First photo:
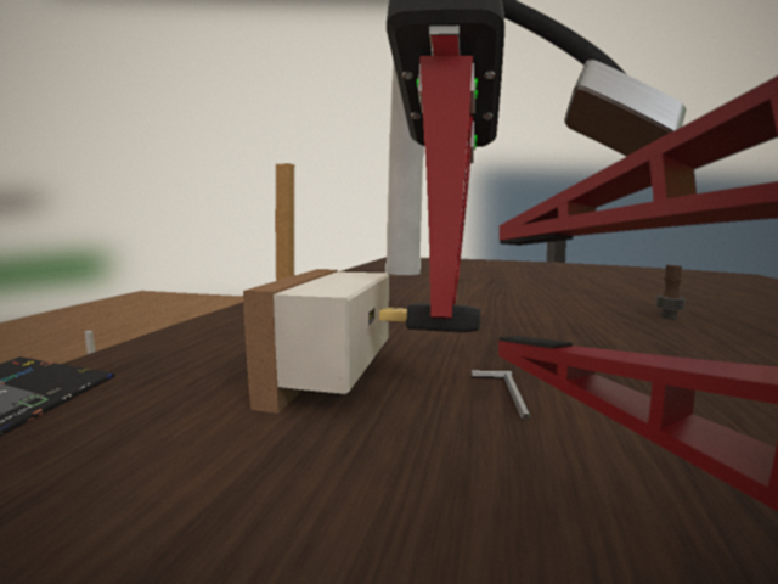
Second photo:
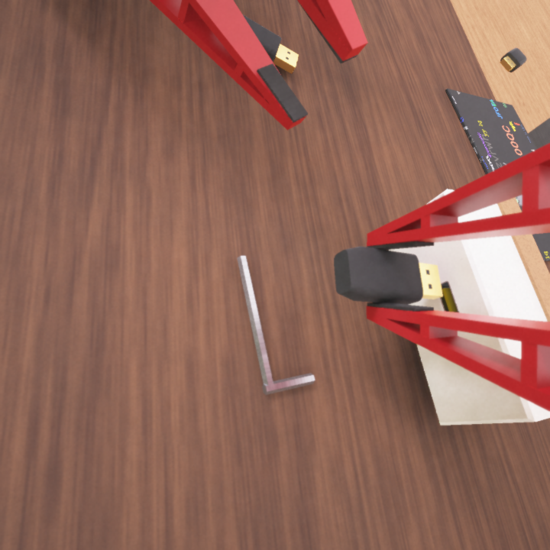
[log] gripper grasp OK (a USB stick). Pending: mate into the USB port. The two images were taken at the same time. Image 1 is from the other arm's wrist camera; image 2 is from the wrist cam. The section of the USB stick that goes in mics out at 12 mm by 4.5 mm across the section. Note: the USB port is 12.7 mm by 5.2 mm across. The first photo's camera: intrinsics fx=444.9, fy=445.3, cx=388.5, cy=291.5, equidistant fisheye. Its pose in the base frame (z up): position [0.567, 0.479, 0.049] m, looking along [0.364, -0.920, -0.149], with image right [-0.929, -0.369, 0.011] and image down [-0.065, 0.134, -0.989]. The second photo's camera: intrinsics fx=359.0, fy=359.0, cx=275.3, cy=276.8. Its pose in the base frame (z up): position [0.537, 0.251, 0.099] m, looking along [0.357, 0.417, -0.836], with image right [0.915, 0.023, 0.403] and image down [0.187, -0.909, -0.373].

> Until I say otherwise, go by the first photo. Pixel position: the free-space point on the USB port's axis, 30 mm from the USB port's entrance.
(439, 319)
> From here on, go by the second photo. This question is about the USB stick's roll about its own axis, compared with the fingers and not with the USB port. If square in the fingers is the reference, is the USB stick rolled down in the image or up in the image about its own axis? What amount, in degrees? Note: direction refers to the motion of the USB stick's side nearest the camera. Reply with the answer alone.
Up, 16°
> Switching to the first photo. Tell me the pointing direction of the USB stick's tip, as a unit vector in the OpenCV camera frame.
[-0.96, -0.05, 0.26]
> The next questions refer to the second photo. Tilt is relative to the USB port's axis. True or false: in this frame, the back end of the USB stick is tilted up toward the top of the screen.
True
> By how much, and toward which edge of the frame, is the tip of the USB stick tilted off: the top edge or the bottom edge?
5° toward the bottom edge
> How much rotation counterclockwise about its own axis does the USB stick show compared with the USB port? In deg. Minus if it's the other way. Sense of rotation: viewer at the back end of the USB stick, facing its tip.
-6
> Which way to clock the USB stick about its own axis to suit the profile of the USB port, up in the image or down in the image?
Up
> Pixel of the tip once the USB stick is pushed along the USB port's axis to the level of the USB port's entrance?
(447, 282)
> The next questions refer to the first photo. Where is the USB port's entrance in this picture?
(371, 316)
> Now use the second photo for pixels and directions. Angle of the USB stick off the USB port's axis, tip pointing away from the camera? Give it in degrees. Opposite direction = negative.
-1
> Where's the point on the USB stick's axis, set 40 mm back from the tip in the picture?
(344, 272)
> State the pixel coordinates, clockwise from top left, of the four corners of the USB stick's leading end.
(428, 268), (437, 264), (443, 296), (433, 299)
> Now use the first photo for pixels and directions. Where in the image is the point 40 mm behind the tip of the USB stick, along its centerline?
(476, 319)
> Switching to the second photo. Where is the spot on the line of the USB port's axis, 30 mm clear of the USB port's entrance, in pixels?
(386, 301)
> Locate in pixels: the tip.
(435, 282)
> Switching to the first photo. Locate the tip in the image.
(383, 313)
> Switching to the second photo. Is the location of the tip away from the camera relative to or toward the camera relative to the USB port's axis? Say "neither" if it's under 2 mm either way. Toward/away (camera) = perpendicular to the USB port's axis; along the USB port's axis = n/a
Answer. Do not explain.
neither
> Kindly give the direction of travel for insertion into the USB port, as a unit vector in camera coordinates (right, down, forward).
[0.90, 0.00, 0.43]
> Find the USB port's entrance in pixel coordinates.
(447, 299)
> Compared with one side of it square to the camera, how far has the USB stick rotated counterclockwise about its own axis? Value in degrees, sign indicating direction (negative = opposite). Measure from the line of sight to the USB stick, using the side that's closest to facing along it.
20
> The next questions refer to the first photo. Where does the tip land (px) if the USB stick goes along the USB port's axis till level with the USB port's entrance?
(368, 313)
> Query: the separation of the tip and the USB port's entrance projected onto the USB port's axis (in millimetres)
6.4 mm
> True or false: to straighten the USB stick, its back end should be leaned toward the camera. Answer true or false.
false
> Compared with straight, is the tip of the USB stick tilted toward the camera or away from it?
The tip is tilted 5° away from the camera.
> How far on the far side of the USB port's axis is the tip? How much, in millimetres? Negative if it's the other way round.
-6.5
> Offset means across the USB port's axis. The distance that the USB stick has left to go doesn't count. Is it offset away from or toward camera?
Toward
